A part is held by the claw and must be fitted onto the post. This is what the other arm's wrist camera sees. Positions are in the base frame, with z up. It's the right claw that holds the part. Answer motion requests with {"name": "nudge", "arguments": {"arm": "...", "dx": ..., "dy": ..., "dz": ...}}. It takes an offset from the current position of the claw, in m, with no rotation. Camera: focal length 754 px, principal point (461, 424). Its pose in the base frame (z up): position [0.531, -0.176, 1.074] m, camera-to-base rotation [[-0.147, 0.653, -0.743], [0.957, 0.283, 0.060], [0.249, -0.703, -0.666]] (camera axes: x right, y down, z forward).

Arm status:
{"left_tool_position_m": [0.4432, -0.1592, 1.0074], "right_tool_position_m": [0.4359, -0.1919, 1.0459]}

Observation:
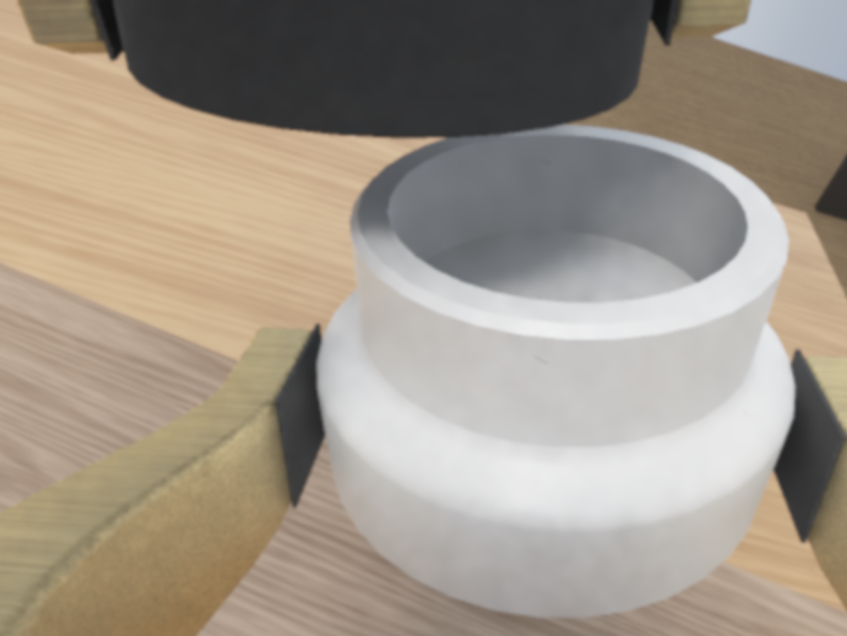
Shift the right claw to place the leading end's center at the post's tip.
{"name": "nudge", "arguments": {"arm": "right", "dx": 0.0068, "dy": 0.0254, "dz": -0.0078}}
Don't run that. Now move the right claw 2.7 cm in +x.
{"name": "nudge", "arguments": {"arm": "right", "dx": 0.0270, "dy": 0.0000, "dz": 0.0000}}
